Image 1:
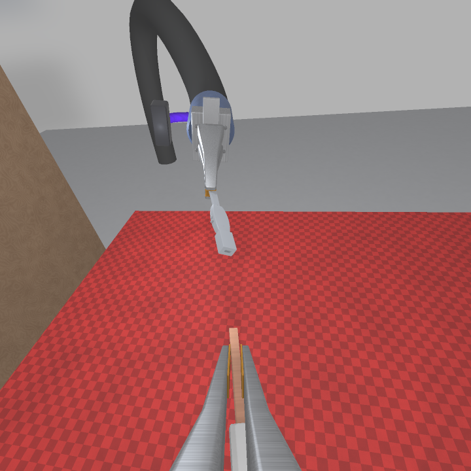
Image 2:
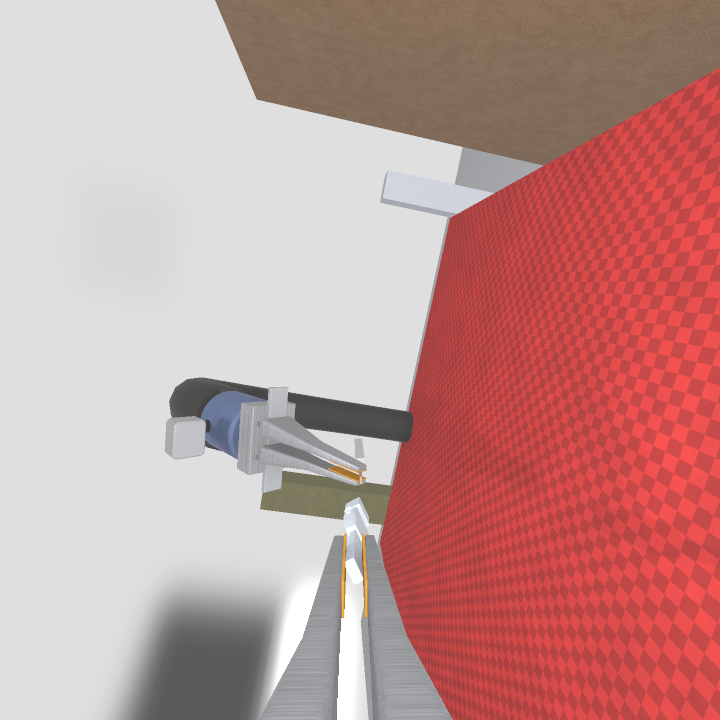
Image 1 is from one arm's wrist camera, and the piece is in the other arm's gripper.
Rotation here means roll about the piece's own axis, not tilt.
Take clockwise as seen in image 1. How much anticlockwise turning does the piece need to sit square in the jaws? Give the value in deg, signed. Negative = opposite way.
26

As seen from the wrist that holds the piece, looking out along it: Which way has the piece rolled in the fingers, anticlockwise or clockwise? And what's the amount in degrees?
anticlockwise, 26°

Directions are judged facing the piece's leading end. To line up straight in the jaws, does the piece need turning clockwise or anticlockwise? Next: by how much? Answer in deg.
anticlockwise, 26°
